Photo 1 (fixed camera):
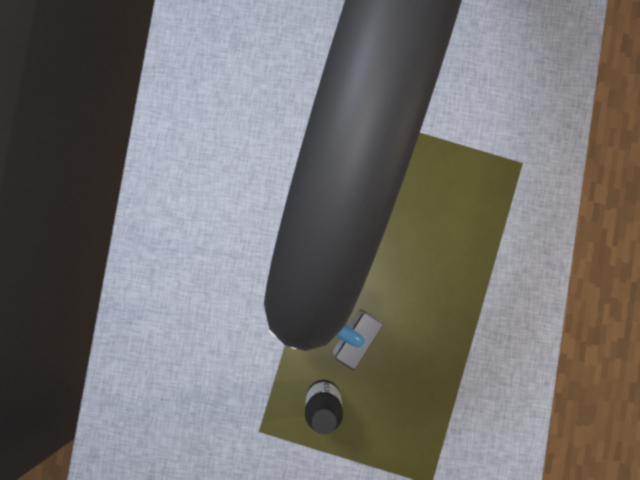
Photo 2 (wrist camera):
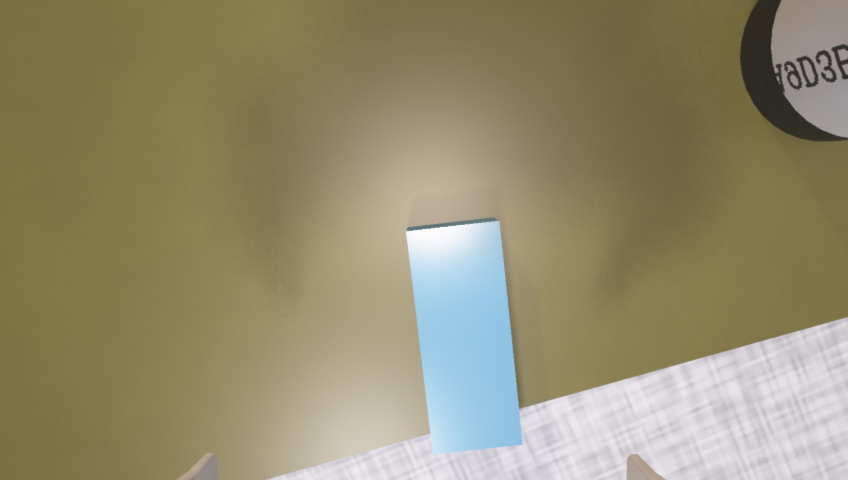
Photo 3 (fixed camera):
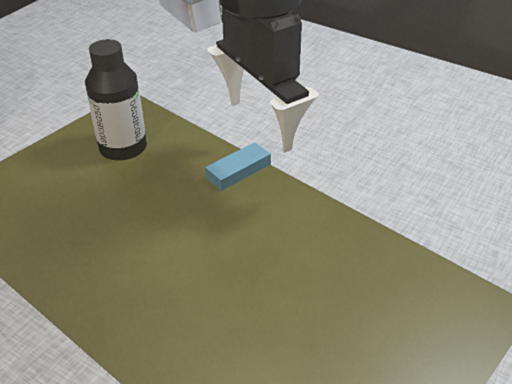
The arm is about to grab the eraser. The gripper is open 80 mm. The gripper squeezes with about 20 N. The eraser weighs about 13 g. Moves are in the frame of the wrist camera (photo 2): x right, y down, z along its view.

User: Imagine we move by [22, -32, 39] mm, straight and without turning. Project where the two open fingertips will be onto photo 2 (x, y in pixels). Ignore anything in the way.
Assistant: [350, 294] and [662, 294]

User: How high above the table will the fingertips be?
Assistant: 8 mm

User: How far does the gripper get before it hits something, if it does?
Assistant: All the way

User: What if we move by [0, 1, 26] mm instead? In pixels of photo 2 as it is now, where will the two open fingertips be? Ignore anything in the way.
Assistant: [252, 437] and [590, 437]
